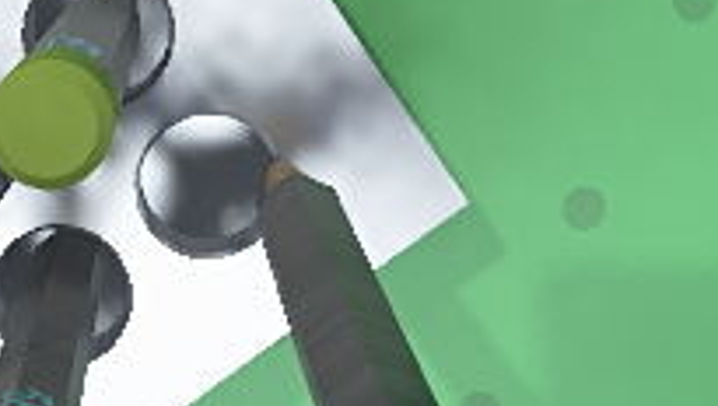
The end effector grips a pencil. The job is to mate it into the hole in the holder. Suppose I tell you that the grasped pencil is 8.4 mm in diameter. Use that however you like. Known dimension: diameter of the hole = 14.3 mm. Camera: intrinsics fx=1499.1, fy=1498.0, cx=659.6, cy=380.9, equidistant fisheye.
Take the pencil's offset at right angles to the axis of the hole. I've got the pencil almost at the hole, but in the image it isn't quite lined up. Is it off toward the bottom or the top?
top

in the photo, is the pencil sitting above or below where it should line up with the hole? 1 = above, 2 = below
1

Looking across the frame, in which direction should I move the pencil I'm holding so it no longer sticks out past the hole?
To the left.

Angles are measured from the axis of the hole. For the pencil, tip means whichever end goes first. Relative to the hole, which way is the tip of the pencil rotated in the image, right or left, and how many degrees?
Left, 3 degrees

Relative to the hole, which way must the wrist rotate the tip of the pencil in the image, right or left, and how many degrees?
Right, 3 degrees

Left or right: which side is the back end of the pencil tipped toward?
Right

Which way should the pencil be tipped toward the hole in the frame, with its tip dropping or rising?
dropping

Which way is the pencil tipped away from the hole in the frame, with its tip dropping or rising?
rising
